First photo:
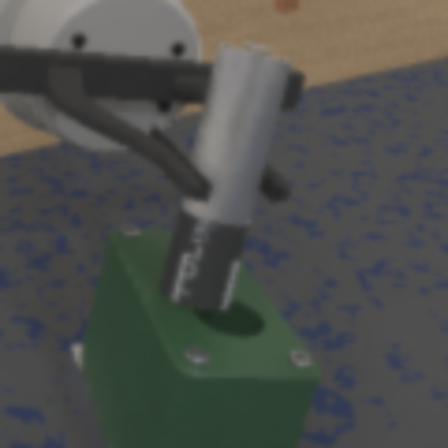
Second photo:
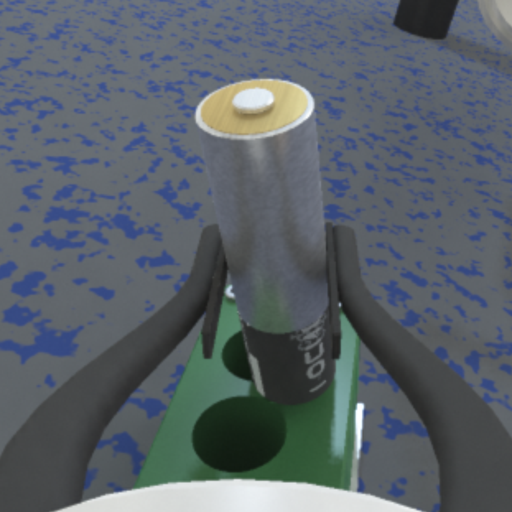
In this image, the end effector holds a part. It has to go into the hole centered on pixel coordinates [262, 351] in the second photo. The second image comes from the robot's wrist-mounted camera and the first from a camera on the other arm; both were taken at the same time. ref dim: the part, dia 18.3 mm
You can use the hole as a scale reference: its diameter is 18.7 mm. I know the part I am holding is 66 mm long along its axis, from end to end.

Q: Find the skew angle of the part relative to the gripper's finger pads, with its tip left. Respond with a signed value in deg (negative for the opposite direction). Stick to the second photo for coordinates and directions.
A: -6
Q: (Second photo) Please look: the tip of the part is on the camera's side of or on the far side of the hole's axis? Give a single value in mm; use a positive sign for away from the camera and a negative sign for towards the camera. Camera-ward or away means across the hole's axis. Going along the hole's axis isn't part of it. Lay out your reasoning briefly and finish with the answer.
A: The second photo: tip at (294, 369), hole at (262, 351)
The first photo: tip at (193, 296), hole at (229, 316)
Let g be the gap along the axis, d the offset away from the second photo's camera, and s the offset to the right in the second photo
s ≈ 6.8 mm
In the second photo it looks -4.3 mm out along the axis: 0.73 g + 0.68 d - 0.02 s = -4.3
In the first photo it looks 2.0 mm out along the axis: 0.88 g - 0.36 d - 0.31 s = 2.0
Solving: g = 1.5 mm, d = -7.7 mm
=> -7.7
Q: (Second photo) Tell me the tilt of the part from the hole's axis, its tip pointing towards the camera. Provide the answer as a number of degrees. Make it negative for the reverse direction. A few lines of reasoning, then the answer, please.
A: If it were straight, the part would be seen about 45° from end-on
It's seen about 38° from end-on
Its tail end leans 45 - 38 = 7° towards the camera, so its tip points away from the camera
=> -7
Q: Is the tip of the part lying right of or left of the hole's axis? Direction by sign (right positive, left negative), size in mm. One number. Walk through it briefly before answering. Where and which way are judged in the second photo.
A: Tip at (294, 369), hole at (262, 351)
Gap along the axis ≈ 1.5 mm
Pushed straight in, it lands at (294, 374)
Its miss has a component of 30.4 px right
Scale that way ≈ 4.48 px/mm
Offset = 30.4 / 4.48 = 6.8 mm
=> 6.8
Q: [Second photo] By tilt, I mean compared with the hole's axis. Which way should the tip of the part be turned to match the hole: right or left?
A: Left
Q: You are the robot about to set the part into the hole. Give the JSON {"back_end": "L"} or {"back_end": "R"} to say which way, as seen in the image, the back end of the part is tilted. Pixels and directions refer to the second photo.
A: {"back_end": "L"}
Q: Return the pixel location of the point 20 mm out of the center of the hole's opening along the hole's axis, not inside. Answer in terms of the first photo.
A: (249, 246)
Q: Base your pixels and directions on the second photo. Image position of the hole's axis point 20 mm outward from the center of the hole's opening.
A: (258, 281)
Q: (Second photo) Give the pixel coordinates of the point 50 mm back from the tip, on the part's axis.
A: (266, 184)
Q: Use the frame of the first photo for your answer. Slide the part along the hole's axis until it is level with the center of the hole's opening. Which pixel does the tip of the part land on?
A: (191, 301)
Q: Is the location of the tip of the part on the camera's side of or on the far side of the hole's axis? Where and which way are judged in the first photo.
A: far side
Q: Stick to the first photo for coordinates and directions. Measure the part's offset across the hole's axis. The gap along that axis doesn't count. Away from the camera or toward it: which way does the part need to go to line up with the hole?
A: toward
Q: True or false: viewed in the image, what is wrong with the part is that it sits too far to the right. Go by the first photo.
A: False
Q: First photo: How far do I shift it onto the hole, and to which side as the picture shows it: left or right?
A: 10.1 mm to the right
